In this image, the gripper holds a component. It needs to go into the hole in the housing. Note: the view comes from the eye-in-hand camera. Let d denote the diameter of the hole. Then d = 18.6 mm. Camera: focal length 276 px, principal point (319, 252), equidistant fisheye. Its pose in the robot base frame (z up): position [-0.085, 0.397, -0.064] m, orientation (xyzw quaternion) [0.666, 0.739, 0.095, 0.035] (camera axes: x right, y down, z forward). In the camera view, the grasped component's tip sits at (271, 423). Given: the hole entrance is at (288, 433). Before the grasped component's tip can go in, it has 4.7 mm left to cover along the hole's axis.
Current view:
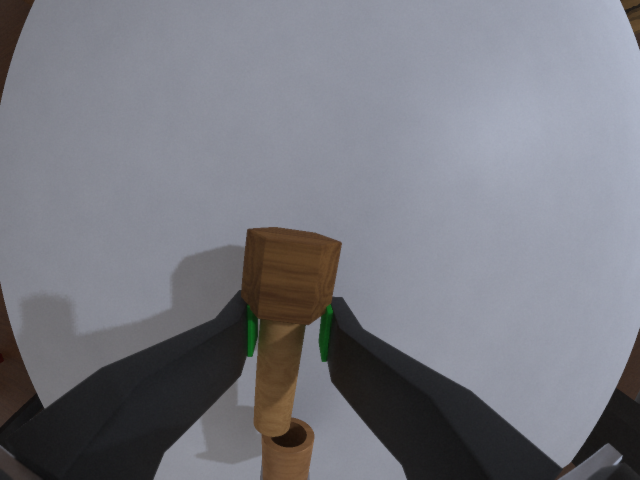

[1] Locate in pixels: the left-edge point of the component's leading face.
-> (253, 421)
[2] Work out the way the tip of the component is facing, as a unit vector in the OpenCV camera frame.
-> [-0.16, 0.97, 0.20]
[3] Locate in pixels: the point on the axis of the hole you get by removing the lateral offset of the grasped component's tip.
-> (288, 427)
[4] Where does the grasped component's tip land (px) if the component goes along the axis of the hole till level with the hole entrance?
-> (271, 429)
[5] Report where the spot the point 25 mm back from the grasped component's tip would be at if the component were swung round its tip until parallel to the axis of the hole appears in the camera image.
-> (272, 386)
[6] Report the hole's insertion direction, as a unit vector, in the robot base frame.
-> [1.00, 0.00, 0.00]
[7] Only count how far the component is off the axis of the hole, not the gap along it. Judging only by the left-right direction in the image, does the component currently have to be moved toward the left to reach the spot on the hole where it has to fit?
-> No
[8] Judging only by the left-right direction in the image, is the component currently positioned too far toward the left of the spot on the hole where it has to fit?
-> Yes
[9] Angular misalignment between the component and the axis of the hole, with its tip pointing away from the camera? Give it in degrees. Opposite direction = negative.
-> 1
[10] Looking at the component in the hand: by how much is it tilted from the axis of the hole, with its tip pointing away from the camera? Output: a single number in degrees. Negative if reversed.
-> 1
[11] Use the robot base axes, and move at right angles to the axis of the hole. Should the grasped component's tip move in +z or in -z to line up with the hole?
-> +z
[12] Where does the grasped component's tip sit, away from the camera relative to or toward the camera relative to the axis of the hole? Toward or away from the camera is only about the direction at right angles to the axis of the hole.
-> away
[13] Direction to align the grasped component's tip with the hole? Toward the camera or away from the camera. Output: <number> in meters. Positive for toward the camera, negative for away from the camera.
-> 0.0023
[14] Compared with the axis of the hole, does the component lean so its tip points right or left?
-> left
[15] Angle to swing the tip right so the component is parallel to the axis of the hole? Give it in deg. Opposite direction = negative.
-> 3
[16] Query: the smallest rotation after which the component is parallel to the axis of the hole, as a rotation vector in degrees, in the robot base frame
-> [0, -1, 3]
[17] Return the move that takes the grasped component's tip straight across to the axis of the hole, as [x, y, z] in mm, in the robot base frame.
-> [0.0, 8.3, 2.3]
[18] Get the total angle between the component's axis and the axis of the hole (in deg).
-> 3
